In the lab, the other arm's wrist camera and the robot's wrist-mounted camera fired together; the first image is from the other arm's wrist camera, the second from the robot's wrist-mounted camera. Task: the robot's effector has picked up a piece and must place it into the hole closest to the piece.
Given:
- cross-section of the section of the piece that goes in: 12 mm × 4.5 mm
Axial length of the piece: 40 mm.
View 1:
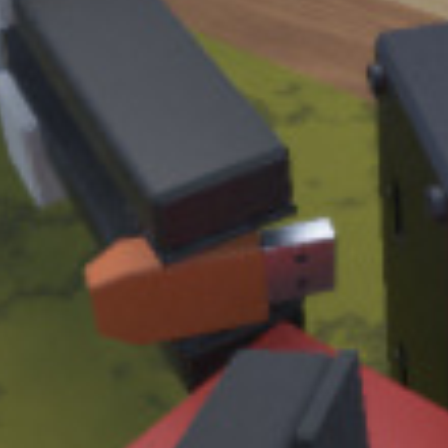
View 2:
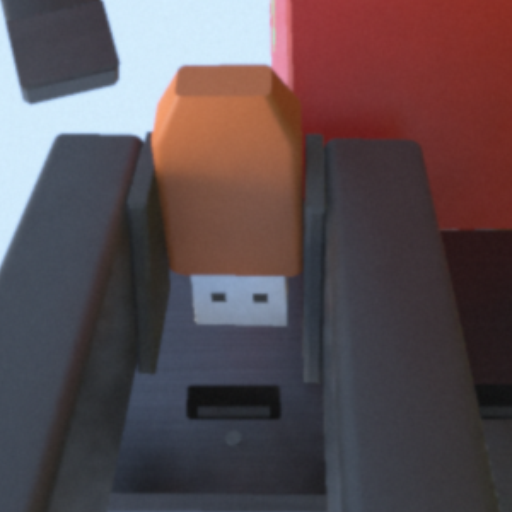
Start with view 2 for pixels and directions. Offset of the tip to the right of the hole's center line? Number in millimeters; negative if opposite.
1.8

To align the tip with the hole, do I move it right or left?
left

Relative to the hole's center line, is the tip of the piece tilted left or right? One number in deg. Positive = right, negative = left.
1

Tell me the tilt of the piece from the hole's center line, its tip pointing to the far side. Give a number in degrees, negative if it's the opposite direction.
-1

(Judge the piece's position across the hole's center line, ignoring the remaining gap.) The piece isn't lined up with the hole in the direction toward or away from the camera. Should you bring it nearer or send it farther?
Nearer

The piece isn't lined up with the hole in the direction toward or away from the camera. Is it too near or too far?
Too far

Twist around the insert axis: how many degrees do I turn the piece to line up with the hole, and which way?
3°, counterclockwise

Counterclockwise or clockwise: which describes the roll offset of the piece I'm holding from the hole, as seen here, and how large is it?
Clockwise, 3°.
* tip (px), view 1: [332, 254]
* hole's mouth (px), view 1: [398, 212]
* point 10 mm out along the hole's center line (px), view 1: [339, 223]
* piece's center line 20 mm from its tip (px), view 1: [212, 278]
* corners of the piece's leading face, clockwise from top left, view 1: [328, 217], [335, 235], [337, 290], [330, 272]
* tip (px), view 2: [242, 311]
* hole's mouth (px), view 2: [233, 402]
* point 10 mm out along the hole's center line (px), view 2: [231, 358]
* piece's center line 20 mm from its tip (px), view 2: [233, 206]
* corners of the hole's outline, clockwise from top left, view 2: [186, 385], [280, 384], [282, 419], [185, 419]
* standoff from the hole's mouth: 12.5 mm
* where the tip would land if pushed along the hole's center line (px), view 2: [245, 367]
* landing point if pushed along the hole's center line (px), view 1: [406, 239]
